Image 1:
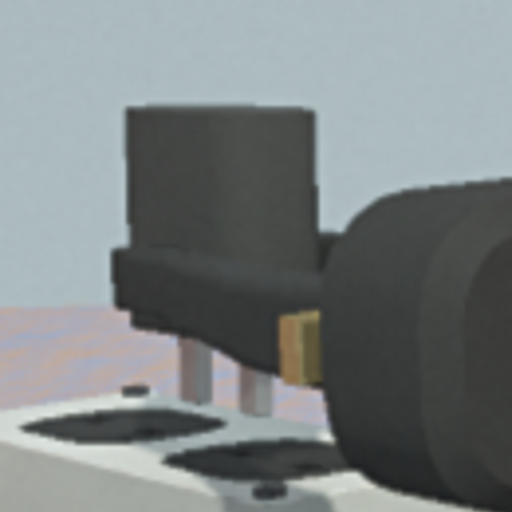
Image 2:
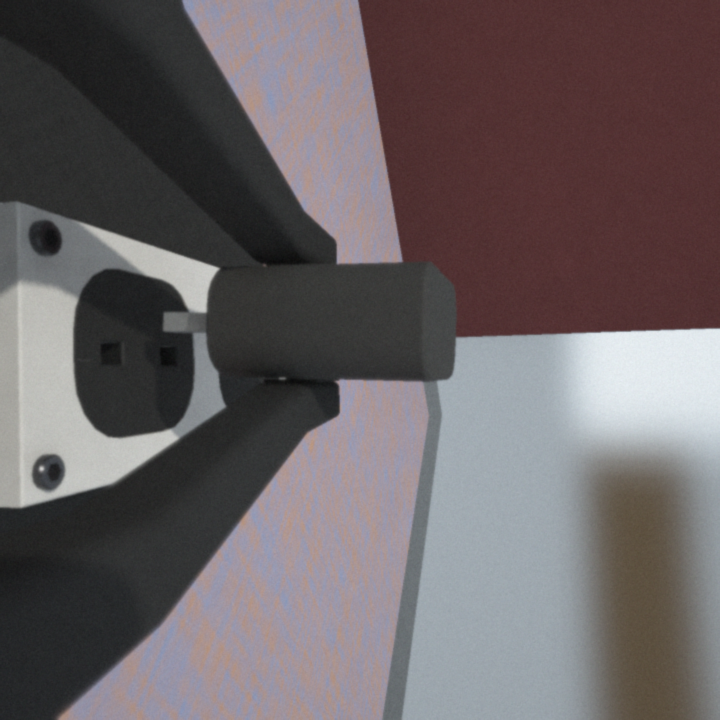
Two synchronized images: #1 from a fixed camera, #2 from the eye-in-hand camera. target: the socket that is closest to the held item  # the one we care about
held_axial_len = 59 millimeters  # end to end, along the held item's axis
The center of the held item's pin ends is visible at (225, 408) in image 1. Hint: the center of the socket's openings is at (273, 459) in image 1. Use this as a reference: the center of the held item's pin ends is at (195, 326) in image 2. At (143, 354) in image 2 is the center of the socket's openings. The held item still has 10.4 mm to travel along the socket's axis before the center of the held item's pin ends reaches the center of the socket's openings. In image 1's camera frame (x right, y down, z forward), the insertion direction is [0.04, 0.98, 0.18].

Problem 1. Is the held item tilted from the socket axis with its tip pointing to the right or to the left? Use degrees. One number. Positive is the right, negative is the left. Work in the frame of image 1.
-2

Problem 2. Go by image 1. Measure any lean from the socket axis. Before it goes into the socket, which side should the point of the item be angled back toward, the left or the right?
It should be angled back toward the right.

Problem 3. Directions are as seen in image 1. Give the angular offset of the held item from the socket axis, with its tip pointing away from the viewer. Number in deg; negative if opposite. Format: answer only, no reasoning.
-1

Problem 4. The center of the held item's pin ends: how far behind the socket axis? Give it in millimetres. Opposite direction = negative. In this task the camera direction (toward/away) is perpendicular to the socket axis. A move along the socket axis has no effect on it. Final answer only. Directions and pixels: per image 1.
+1.5

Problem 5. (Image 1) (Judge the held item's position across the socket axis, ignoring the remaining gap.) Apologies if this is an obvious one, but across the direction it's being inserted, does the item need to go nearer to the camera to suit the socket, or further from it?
nearer

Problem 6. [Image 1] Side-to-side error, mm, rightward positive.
-8.7 mm

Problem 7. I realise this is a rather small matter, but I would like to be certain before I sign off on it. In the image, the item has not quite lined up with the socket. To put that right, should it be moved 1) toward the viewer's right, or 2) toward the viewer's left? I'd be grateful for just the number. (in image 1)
1
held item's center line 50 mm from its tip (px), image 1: (219, 153)
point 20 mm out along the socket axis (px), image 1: (267, 358)
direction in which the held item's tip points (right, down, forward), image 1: [0.01, 0.99, 0.15]
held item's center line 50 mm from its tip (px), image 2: (402, 326)
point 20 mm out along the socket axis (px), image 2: (221, 352)
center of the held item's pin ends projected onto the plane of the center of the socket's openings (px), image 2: (157, 327)
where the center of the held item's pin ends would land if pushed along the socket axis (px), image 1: (229, 460)

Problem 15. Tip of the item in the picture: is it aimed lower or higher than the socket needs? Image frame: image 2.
higher

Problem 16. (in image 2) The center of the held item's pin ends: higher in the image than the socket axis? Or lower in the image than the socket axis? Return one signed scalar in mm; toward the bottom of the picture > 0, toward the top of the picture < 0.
-6.2

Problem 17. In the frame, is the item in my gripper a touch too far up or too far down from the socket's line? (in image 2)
up
